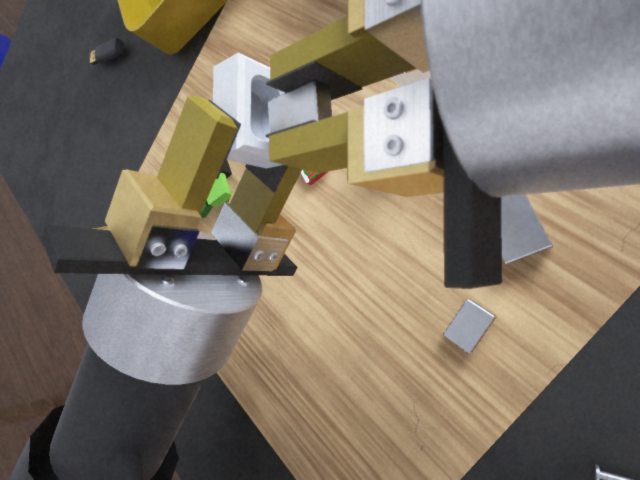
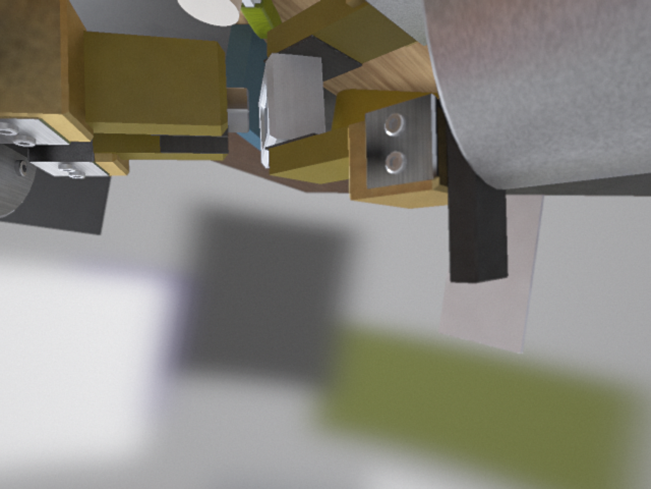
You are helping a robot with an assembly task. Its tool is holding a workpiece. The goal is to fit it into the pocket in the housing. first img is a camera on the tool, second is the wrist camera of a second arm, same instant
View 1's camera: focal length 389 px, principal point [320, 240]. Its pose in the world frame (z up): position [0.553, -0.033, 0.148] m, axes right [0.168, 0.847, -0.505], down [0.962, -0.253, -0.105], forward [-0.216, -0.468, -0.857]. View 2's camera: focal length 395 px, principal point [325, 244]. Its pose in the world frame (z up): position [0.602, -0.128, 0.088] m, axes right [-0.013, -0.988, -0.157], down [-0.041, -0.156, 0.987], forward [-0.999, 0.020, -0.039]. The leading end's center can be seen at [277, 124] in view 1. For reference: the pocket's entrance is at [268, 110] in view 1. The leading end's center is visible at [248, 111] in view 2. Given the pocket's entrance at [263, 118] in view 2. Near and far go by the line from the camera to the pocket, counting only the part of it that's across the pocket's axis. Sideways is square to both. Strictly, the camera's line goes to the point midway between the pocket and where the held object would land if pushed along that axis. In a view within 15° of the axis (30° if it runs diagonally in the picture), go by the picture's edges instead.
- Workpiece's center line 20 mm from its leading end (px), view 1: [321, 107]
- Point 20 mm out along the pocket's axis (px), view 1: [310, 94]
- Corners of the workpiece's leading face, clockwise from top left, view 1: [267, 102], [282, 106], [285, 146], [270, 143]
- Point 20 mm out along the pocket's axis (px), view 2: [198, 116]
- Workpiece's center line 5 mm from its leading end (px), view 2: [231, 111]
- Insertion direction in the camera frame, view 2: [0.97, -0.04, 0.24]
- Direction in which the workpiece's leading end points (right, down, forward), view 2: [0.98, -0.05, 0.20]
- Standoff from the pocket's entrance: 5 mm
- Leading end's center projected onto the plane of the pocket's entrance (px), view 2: [265, 112]
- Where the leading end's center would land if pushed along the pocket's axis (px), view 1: [267, 127]
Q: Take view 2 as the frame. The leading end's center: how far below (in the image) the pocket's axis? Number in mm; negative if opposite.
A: -2
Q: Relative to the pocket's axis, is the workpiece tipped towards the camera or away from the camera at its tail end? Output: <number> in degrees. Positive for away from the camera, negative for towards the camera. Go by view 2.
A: 2
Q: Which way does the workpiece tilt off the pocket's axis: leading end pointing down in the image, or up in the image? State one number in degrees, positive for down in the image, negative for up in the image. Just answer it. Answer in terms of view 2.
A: -1
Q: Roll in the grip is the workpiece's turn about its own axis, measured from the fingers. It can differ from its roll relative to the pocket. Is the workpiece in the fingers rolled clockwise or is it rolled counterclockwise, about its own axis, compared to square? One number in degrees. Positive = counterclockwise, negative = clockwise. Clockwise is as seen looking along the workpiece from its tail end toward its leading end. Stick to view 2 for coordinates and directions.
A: 4
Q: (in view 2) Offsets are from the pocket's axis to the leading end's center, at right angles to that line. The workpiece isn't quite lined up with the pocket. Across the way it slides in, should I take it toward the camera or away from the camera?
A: away
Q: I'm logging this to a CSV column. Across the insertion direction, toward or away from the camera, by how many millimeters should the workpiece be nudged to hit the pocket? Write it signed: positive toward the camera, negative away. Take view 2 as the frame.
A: -6
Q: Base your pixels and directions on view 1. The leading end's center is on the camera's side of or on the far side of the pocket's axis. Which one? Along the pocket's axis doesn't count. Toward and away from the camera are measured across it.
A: Camera's side
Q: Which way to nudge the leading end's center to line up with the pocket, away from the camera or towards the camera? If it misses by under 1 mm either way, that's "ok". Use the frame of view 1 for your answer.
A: Away
